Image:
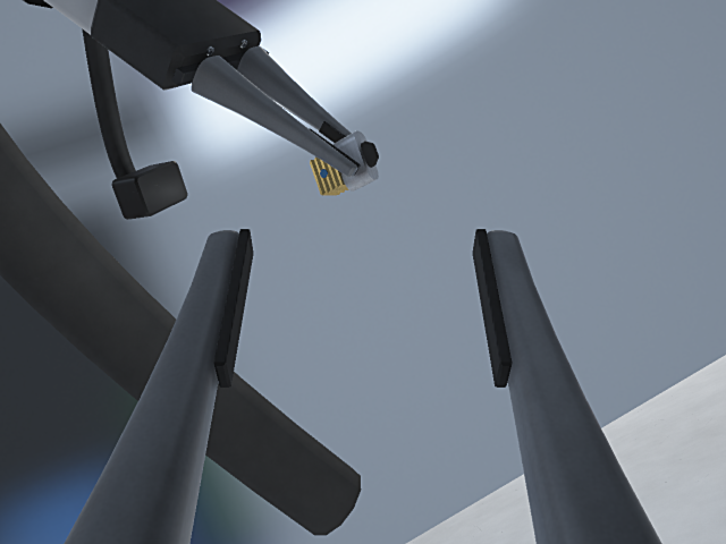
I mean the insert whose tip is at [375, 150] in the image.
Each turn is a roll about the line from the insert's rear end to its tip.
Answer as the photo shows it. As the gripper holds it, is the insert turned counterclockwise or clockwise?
Clockwise
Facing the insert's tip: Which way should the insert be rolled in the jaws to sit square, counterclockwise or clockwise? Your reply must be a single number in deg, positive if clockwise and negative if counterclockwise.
-18.6
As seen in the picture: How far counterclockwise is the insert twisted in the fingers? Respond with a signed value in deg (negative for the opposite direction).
-18.6
